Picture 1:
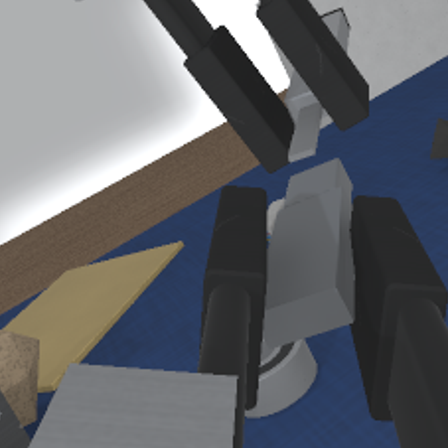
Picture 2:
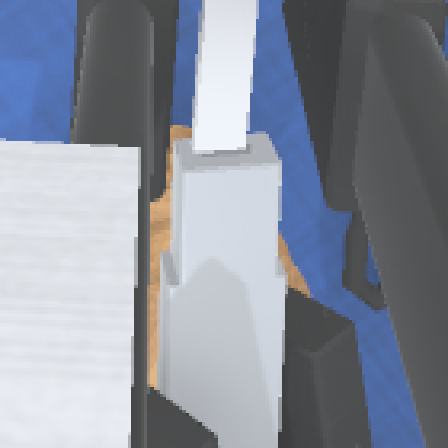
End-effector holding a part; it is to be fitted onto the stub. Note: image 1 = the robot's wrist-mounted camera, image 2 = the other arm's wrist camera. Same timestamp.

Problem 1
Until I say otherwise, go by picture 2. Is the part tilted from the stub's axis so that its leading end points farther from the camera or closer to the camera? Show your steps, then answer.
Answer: Leading end at (226, 150)
30 mm back along its center line: (218, 372)
If it were straight, that would be at (208, 365)
The difference has a component of 6.1 px closer to the camera
At about 6.08 px/mm, that's 6.1 / 6.08 = 1.0 mm
Its rear end leans asin(1.0 / 30) = 2° that way, so its leading end points farther from the camera
Final answer: Farther

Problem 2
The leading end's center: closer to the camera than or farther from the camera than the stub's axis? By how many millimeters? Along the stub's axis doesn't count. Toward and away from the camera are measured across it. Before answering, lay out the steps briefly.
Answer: Picture 2: leading end at (226, 150), stub at (218, 147)
Picture 1: leading end at (320, 181), stub at (301, 155)
Let g be the gap along the axis, d the offset away from picture 2's camera, and s the offset to the right in picture 2
s ≈ 1.0 mm
In picture 2 it looks 0.3 mm out along the axis: 0.85 g - 0.53 d = 0.3
In picture 1 it looks 4.5 mm out along the axis: 0.45 g + 0.55 d - 0.7 s = 4.5
Solving: g = 4.1 mm, d = 6.1 mm
Final answer: Farther, 6.1 mm

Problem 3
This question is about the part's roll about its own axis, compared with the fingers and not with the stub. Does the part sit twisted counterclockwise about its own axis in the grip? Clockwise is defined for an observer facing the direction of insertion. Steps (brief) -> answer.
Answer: Across its leading end, its midline runs from (177, 153) to (274, 147)
Square in the fingers, that would run from (189, 167) to (261, 134)
So it's rolled about 31° counterclockwise
Final answer: Yes

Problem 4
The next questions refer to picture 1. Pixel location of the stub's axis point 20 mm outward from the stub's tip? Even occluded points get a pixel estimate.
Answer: (291, 199)

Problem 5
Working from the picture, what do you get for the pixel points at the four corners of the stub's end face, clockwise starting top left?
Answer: (287, 157), (312, 148), (315, 154), (290, 162)

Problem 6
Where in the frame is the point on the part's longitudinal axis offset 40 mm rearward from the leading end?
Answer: (306, 283)

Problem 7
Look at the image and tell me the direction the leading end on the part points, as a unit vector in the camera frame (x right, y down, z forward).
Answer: [0.16, -0.34, 0.93]

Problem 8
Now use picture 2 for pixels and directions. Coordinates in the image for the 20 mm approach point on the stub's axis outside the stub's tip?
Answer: (205, 300)

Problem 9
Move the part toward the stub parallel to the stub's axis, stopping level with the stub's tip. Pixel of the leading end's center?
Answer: (229, 119)

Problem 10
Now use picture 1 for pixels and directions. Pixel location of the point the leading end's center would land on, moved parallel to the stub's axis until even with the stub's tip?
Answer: (322, 172)

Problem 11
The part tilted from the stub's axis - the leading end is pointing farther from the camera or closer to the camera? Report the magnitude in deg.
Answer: Farther, 3 degrees

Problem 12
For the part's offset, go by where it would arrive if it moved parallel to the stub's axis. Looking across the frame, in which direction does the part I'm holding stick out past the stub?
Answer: To the right.
